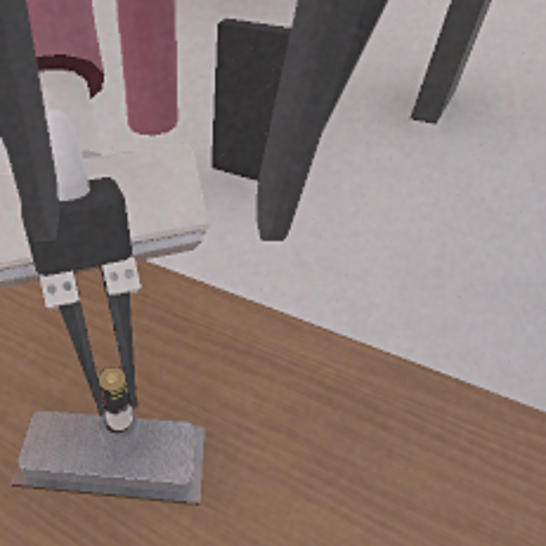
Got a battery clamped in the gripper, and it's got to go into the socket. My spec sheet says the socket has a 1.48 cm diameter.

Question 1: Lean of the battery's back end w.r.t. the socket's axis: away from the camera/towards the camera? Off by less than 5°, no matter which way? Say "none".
towards

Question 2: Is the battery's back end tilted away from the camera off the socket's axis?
no

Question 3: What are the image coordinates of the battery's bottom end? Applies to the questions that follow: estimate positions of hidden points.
(119, 418)

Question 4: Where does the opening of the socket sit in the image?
(117, 422)

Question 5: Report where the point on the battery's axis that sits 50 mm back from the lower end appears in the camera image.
(112, 378)

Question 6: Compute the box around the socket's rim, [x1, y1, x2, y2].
[104, 411, 130, 433]

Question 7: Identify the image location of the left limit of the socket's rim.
(105, 424)

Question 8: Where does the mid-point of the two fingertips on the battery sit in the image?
(118, 411)

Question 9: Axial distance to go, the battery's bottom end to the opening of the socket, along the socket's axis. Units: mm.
Unclear from this far: about 0 to 9 mm. A closer look would settle it.

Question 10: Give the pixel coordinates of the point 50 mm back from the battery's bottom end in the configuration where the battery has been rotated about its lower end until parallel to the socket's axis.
(109, 365)

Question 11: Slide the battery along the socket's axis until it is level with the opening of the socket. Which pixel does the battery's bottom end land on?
(120, 422)
